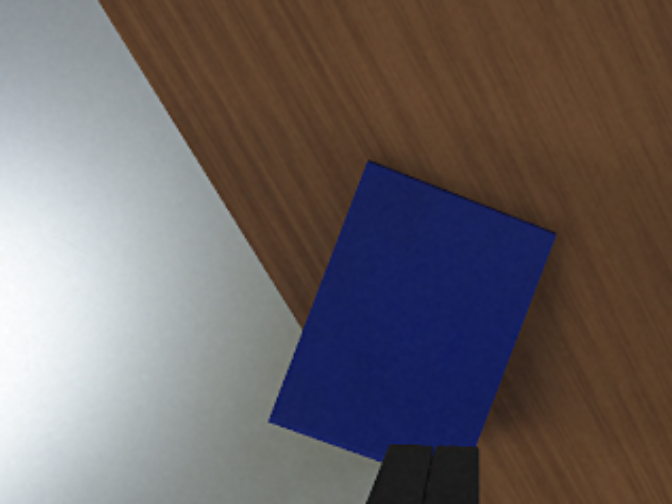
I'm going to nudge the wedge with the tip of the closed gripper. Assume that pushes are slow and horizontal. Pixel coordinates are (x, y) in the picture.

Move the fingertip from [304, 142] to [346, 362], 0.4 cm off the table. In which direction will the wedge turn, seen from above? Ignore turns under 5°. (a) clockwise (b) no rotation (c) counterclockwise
c
